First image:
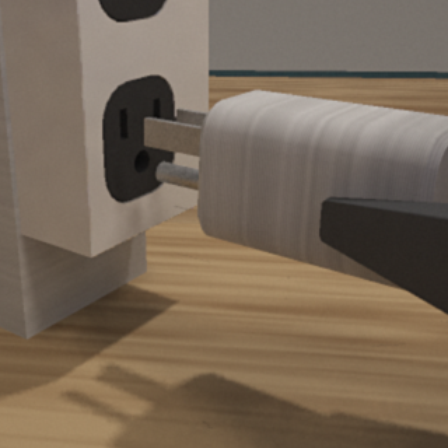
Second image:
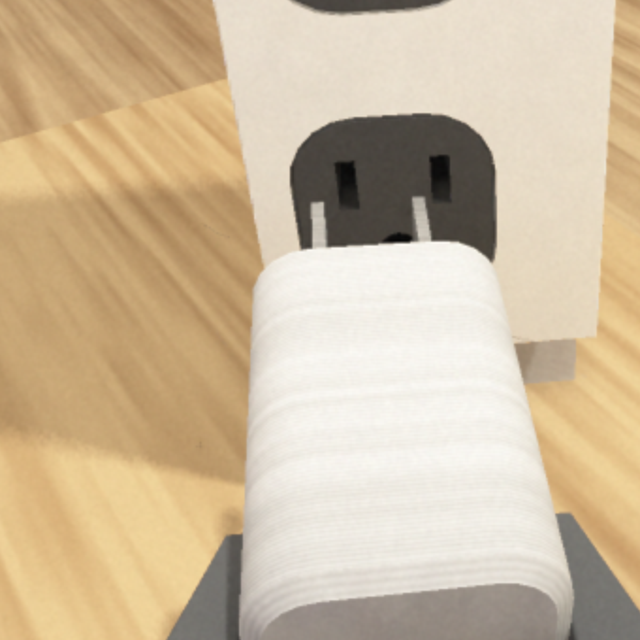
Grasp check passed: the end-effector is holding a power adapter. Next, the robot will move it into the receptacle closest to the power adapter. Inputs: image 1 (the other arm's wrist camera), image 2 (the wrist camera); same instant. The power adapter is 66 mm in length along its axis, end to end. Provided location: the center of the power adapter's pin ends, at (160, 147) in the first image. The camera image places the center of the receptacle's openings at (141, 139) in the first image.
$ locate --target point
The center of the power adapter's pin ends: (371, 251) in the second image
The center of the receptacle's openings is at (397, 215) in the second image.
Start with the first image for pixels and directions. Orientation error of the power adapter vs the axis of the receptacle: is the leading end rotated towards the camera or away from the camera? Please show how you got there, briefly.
If it were straight, the power adapter would be seen about 53° from end-on
It's seen about 56° from end-on
Its rear end leans 56 - 53 = 3° away from the camera, so its leading end points towards the camera
Final answer: Towards
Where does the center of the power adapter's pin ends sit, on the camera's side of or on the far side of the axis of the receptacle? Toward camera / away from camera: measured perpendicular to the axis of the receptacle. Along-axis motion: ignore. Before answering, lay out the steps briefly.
The first image: leading end at (160, 147), receptacle at (141, 139)
The second image: leading end at (371, 251), receptacle at (397, 215)
Let g be the gap along the axis, d the offset away from the first image's camera, and s the offset downward in the first image
s ≈ 1.0 mm
In the first image it looks 4.9 mm out along the axis: 0.79 g + 0.62 d = 4.9
In the second image it looks -3.7 mm across the axis (right is positive): 0.95 d - 0.33 s = -3.7
Solving: g = 9.0 mm, d = -3.5 mm
Final answer: Camera's side
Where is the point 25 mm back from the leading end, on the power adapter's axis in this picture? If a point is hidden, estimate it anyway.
(254, 166)
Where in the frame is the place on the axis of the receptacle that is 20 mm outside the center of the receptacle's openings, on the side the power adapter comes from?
(208, 152)
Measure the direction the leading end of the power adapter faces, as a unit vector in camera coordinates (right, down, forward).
[-0.79, -0.20, 0.57]
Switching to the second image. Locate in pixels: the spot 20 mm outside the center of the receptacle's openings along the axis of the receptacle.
(402, 300)
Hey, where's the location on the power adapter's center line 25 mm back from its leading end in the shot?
(383, 376)
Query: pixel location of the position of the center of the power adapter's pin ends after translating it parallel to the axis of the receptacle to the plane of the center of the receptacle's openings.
(370, 215)
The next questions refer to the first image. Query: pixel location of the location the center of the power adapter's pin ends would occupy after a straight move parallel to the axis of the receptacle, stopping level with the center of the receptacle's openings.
(131, 141)
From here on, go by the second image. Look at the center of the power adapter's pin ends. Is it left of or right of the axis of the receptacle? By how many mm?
3.7 mm left
